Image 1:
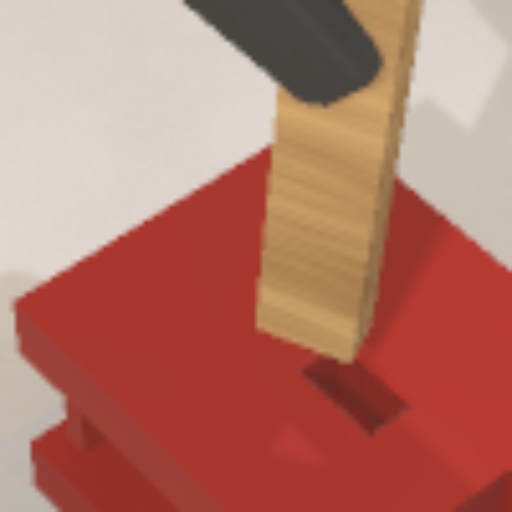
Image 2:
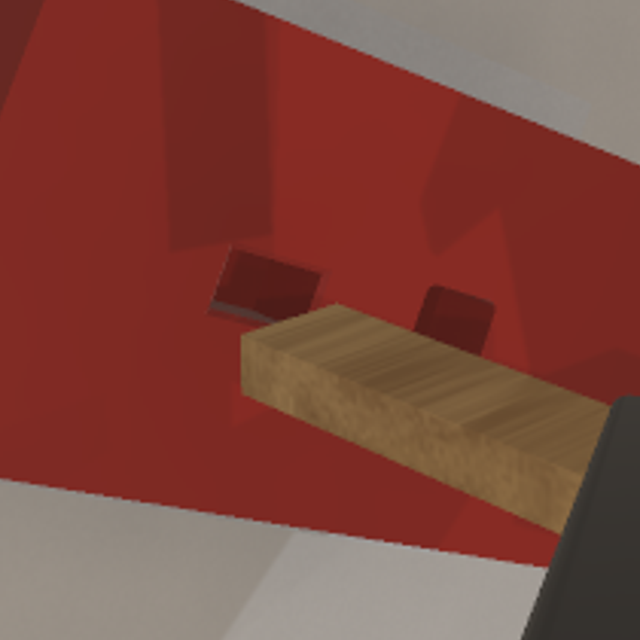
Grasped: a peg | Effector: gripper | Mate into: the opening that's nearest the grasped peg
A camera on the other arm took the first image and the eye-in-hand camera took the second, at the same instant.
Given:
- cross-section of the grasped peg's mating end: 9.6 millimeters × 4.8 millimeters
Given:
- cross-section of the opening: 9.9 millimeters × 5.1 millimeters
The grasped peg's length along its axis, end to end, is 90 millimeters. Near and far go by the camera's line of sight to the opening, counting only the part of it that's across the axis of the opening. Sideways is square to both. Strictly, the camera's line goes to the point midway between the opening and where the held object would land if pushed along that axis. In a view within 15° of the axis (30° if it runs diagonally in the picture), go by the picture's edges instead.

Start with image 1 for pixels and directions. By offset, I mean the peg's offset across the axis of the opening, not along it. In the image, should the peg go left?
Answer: No
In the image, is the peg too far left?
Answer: Yes
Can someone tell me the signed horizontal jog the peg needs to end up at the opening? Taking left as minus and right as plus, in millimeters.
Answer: +4.2 mm
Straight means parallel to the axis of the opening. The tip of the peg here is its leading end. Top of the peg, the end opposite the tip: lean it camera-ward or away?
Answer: Away
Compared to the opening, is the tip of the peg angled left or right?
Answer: Left.
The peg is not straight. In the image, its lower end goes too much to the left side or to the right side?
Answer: left
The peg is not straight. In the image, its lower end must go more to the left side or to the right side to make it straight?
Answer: right
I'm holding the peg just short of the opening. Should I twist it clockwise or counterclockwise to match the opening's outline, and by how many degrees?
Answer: Clockwise, 26 degrees.
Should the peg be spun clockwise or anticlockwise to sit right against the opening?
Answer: clockwise
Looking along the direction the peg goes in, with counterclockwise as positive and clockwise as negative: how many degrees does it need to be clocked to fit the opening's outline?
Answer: -26°
